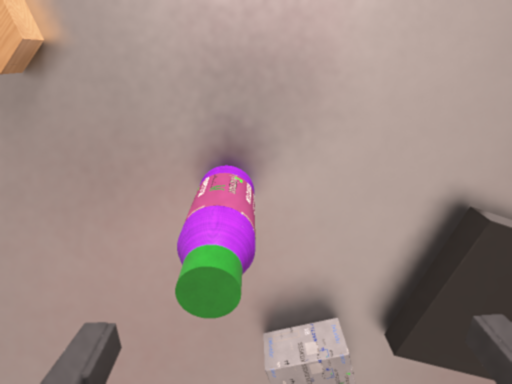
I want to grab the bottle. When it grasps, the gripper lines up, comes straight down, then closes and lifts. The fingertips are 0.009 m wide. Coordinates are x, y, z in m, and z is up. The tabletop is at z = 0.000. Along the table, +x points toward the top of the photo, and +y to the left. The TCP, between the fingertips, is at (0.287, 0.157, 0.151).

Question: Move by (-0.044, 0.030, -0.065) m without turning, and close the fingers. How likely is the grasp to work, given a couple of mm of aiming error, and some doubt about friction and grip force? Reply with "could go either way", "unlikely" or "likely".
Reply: unlikely

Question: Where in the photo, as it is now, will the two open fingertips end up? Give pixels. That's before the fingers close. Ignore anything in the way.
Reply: (124, 294) and (307, 291)

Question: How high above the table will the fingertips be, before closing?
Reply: 0.086 m
